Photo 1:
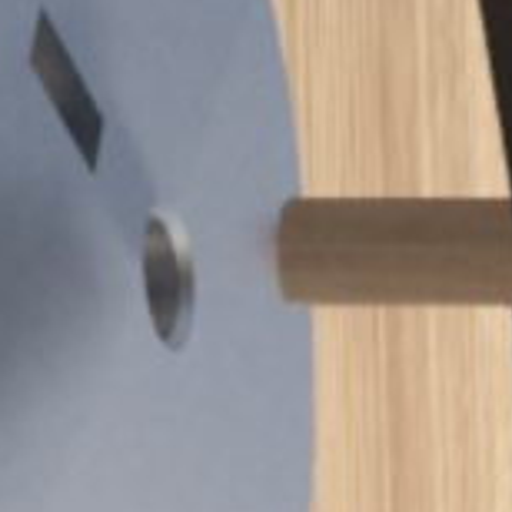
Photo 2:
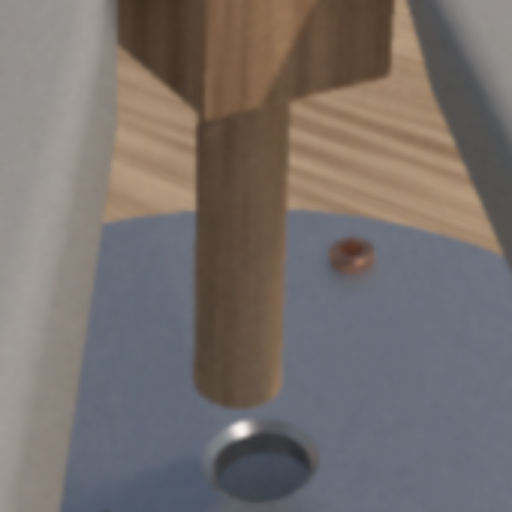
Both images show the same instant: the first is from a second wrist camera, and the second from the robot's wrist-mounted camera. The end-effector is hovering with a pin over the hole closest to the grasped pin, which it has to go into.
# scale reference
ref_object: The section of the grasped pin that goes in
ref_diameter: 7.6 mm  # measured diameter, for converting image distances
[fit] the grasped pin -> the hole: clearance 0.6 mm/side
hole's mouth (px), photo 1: [169, 276]
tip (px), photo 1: [284, 251]
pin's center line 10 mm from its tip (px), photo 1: [427, 252]
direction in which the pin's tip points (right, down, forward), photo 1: [-1.00, 0.00, -0.05]
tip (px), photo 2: [237, 385]
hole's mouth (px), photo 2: [260, 460]
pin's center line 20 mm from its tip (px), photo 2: [241, 185]
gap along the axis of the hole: 8.5 mm
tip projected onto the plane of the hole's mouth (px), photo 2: [248, 459]
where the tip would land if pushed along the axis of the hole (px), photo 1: [167, 261]
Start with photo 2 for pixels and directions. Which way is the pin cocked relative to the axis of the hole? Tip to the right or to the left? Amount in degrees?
8 deg left
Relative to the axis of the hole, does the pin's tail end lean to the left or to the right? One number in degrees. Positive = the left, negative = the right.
-8
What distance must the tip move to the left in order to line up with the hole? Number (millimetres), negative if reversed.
-1.0
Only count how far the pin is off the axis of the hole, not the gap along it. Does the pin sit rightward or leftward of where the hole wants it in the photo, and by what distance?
Leftward, 1.0 mm
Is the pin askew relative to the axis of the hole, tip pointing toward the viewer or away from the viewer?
toward
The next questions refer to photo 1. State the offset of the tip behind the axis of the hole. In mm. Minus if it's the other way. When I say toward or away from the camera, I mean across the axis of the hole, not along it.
-0.2
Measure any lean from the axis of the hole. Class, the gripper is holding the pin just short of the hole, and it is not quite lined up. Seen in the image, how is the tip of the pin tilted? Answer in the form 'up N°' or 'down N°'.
up 5°
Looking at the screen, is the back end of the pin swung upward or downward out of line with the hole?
downward
